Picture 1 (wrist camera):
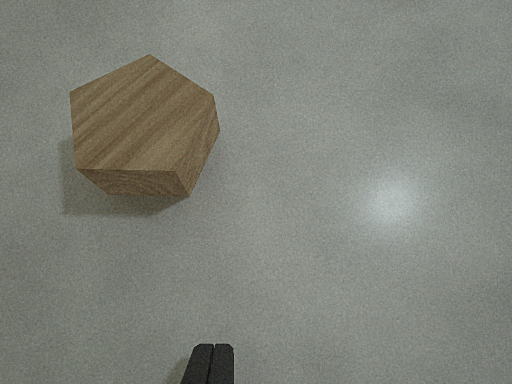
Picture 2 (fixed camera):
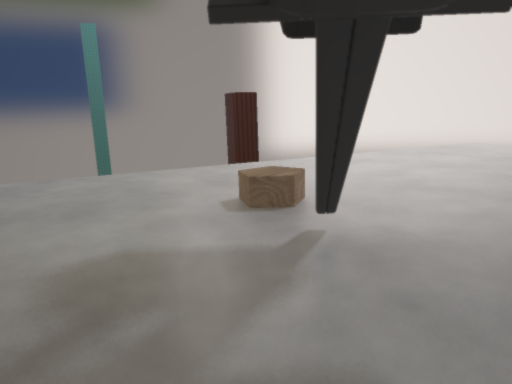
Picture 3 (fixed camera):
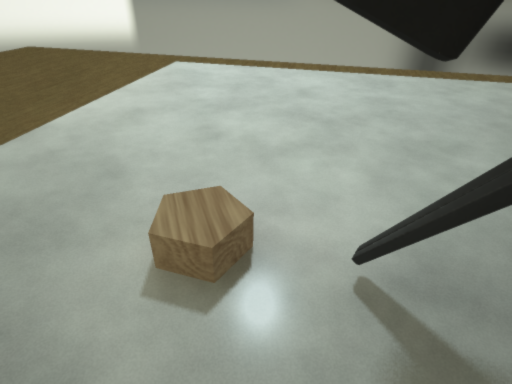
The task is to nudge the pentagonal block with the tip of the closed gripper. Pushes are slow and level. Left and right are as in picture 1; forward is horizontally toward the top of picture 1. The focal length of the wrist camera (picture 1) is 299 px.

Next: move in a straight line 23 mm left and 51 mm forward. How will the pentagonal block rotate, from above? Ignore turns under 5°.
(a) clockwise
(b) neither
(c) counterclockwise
b

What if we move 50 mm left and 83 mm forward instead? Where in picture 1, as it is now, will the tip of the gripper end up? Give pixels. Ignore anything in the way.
(89, 91)
